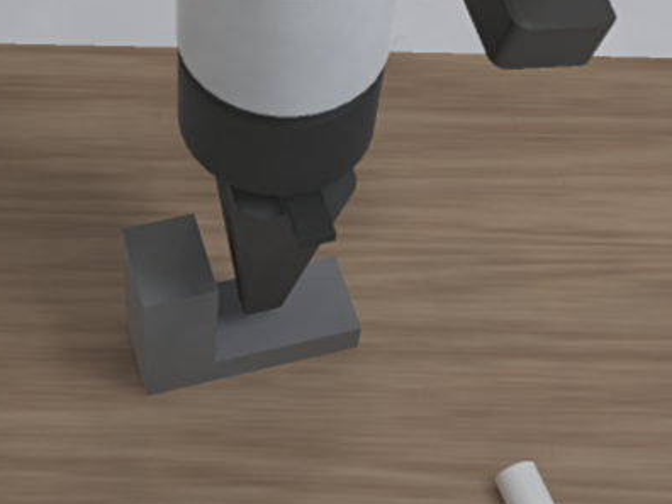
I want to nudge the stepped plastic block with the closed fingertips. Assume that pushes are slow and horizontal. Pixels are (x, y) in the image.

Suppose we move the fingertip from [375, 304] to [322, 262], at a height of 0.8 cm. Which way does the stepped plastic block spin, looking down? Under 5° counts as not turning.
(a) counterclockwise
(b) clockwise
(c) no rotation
a
